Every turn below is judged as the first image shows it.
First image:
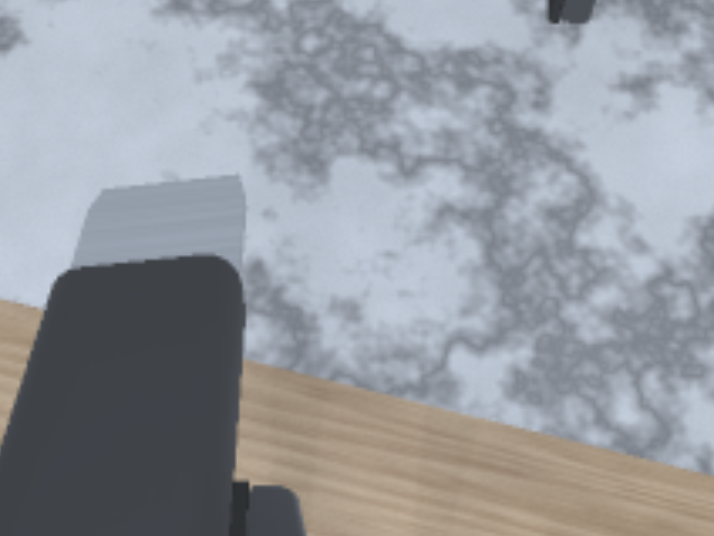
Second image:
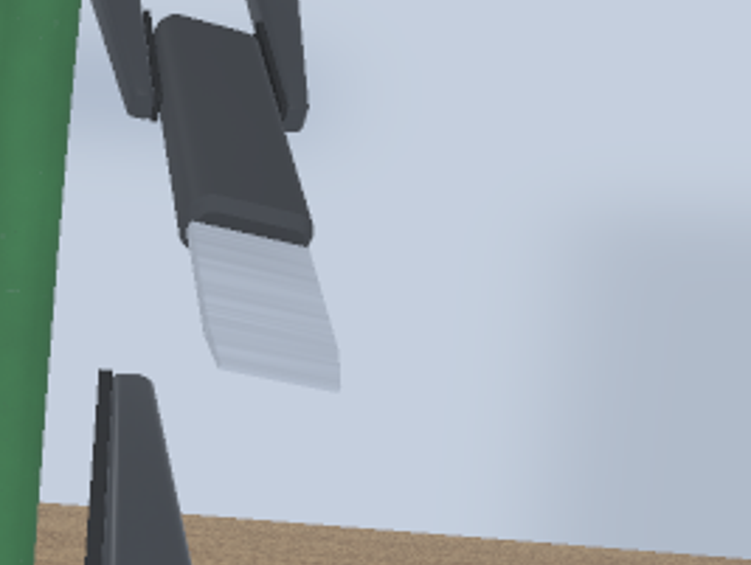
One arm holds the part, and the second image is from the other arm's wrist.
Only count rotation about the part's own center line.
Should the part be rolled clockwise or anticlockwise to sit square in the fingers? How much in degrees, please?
Clockwise, 10°
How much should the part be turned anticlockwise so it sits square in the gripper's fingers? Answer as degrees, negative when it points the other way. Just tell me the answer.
-10
